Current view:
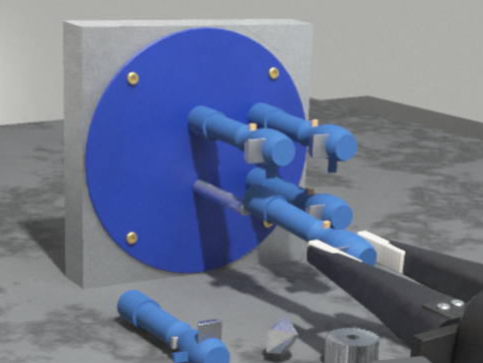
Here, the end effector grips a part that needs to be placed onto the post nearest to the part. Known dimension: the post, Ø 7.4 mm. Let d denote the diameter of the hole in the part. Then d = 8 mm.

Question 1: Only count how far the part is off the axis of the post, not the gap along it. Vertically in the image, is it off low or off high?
High

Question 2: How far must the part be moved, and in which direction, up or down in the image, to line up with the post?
6.8 mm down

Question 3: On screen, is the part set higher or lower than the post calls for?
higher

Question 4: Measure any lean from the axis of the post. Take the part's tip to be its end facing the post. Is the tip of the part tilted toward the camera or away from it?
toward

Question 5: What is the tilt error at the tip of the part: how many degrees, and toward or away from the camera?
11° toward the camera

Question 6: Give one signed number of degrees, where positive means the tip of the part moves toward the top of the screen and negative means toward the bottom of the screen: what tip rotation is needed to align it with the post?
-3

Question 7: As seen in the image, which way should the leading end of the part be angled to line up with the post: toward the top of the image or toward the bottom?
bottom

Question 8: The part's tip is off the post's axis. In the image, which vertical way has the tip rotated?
Up
